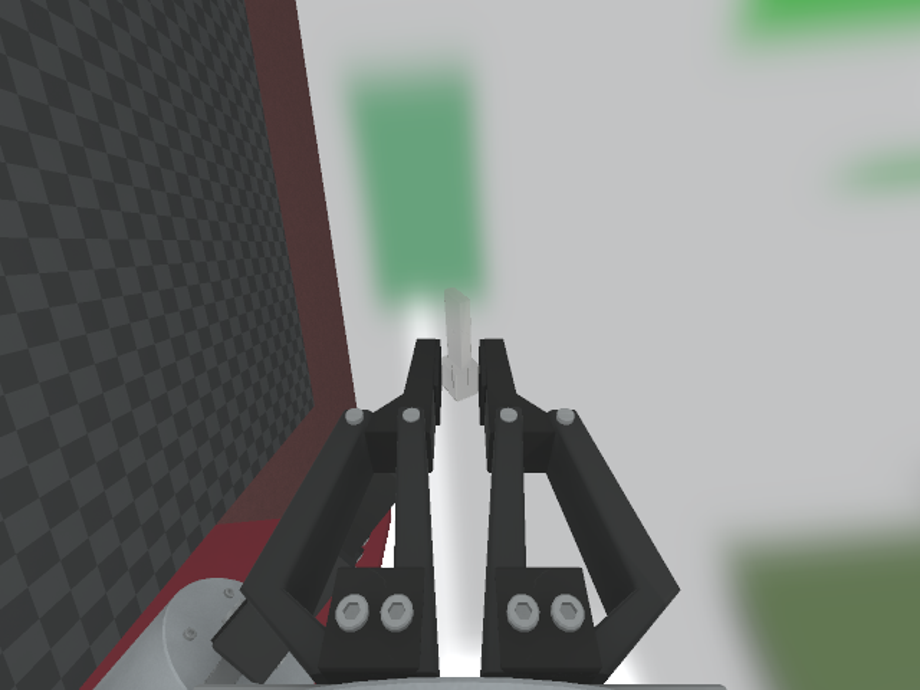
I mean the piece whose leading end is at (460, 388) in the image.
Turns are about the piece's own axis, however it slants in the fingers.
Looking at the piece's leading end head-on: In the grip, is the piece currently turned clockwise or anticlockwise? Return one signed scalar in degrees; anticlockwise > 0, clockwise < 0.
-30

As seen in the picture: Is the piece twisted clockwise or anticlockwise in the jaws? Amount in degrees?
30° anticlockwise

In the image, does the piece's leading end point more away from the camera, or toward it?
Away
